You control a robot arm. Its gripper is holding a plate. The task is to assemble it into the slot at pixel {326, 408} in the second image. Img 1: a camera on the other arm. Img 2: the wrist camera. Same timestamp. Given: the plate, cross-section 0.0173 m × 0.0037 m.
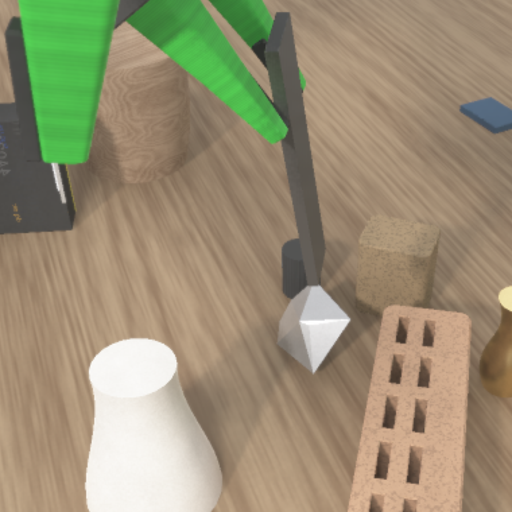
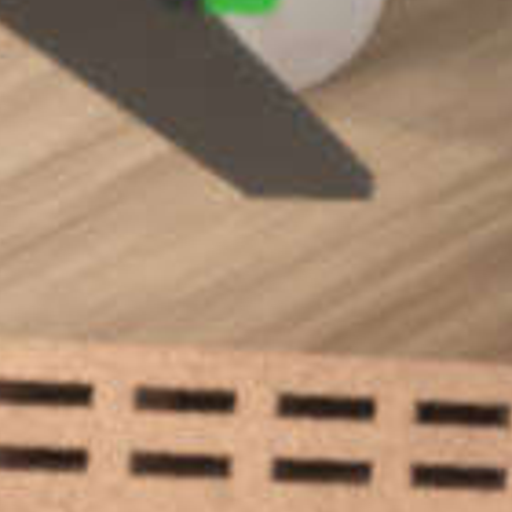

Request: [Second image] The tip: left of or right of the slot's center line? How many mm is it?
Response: Right, 2.4 mm
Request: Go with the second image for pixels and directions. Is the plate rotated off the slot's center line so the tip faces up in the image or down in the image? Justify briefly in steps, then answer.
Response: Tip at (312, 187)
50 mm back along its center line: (157, 58)
If it were straight, that would be at (270, 106)
The difference has a component of 48.9 px up in the image
At about 9.92 px/mm, that's 48.9 / 9.92 = 4.9 mm
Its tail end leans asin(4.9 / 50) = 6° that way, so its tip points down in the image
Final answer: Down
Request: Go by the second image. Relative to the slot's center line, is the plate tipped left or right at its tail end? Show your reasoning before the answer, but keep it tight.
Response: Tip at (312, 187)
50 mm back along its center line: (157, 58)
If it were straight, that would be at (270, 106)
The difference has a component of 117.3 px left
At about 10.36 px/mm, that's 117.3 / 10.36 = 11.3 mm
Its tail end leans asin(11.3 / 50) = 13° that way, so its tip points right
Final answer: Left
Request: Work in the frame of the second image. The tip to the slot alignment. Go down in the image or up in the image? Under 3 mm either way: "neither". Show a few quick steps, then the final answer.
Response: Tip at (312, 187), slot at (326, 408)
Gap along the axis ≈ 65.4 mm
Pushed straight in, it lands at (342, 243)
Its miss has a component of 164.7 px up in the image
Scale that way ≈ 5.39 px/mm
Offset = 164.7 / 5.39 = 30.6 mm
Final answer: Down
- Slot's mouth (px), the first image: (390, 410)
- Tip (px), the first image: (317, 267)
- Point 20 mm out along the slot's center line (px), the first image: (394, 374)
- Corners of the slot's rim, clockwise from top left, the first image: (387, 394), (398, 395), (393, 428), (382, 426)
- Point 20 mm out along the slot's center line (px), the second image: (317, 408)
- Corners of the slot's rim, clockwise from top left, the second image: (277, 393), (376, 398), (375, 422), (275, 418)
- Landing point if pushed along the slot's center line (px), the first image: (314, 399)
